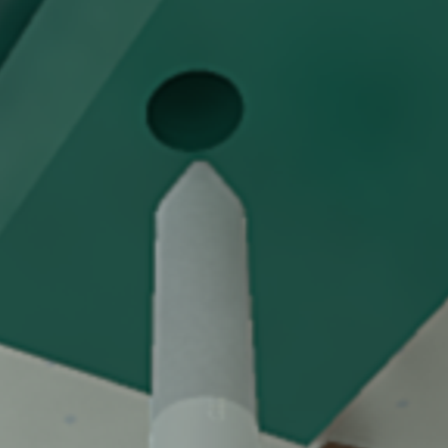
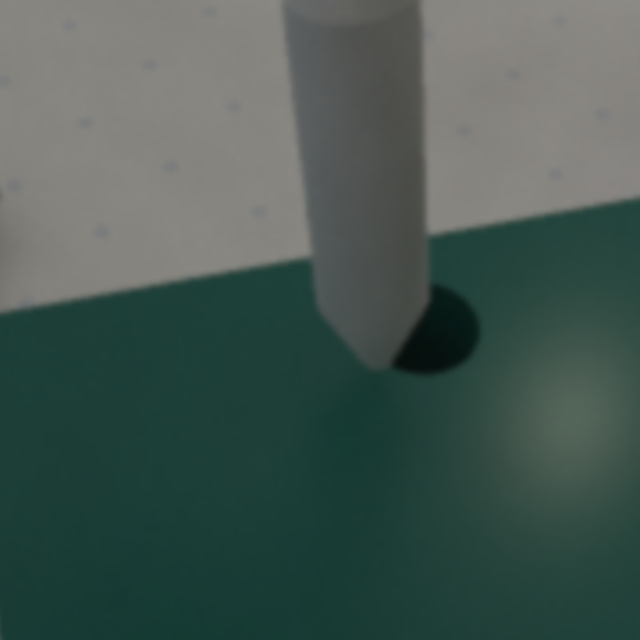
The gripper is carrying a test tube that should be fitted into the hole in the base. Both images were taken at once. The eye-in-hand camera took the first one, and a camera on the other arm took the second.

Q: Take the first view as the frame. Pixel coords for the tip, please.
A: (200, 169)
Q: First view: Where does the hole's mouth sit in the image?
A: (195, 112)
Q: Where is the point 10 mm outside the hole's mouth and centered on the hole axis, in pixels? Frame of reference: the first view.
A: (205, 158)
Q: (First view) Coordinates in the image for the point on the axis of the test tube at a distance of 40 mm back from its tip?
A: (203, 405)
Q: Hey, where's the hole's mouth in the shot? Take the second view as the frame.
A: (420, 327)
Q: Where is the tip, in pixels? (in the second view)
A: (377, 360)
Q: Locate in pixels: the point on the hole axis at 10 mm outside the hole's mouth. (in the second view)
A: (428, 264)
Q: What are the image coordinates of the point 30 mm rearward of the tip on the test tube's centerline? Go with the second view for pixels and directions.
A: (360, 124)
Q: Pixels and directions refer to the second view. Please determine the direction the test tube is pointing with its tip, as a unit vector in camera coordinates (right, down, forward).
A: [0.04, 0.62, 0.78]
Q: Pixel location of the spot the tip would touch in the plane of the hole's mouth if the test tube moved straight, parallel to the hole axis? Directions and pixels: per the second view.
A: (376, 372)
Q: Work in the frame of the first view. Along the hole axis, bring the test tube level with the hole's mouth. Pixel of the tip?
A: (198, 160)
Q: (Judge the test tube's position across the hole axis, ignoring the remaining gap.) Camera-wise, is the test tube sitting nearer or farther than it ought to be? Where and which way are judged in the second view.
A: nearer
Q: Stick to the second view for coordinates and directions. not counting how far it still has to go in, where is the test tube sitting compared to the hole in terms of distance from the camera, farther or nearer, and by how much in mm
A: nearer, 7 mm
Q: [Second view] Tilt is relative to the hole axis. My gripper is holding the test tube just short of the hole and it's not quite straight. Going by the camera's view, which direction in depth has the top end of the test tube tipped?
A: Away from the camera
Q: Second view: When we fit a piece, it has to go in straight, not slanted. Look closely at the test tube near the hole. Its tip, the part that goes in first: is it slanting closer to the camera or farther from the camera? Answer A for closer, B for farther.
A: A
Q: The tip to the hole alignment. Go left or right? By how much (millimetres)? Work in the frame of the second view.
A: right, 4 mm
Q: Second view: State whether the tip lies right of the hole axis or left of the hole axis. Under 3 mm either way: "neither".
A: left
